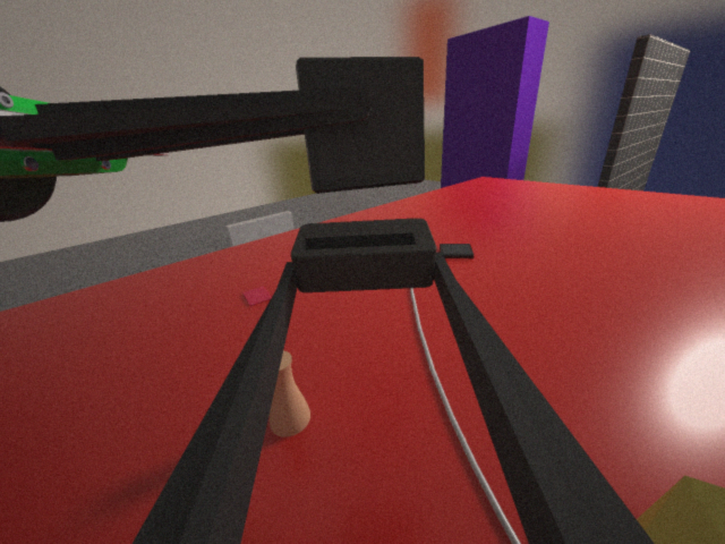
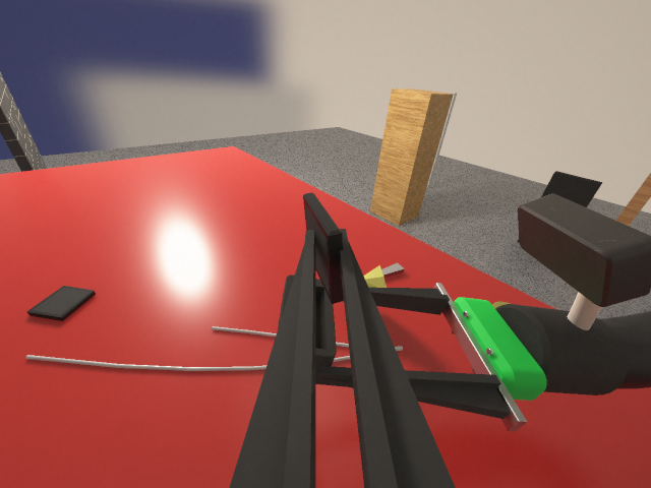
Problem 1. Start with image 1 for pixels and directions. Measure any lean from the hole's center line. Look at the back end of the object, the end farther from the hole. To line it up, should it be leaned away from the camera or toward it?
Toward it
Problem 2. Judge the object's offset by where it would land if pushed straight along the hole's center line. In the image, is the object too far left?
No
